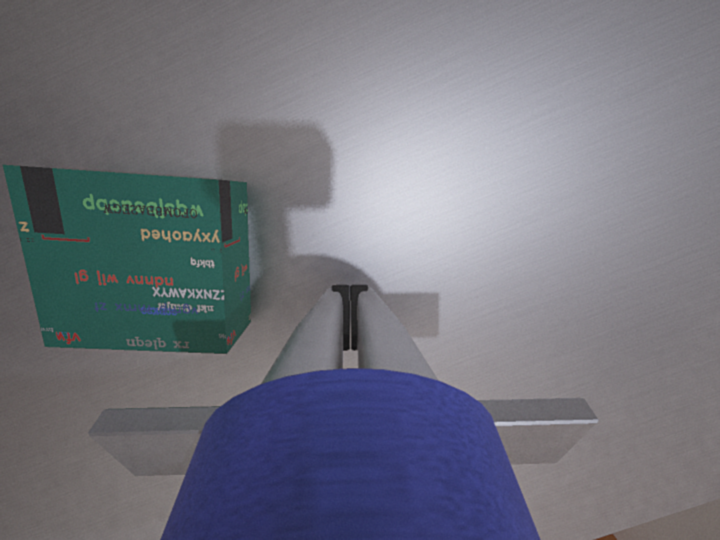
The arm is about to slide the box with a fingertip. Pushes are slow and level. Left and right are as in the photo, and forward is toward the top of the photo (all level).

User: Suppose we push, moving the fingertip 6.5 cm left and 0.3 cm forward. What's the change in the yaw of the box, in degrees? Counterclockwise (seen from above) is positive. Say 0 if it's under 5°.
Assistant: -13

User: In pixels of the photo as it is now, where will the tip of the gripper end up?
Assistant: [183, 287]

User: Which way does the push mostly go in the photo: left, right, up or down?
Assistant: left

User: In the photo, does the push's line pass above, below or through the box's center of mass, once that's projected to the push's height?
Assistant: Below it

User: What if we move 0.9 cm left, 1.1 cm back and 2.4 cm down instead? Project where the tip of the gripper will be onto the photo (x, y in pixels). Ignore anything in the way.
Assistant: [331, 296]

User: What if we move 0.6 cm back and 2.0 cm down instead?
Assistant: [349, 290]
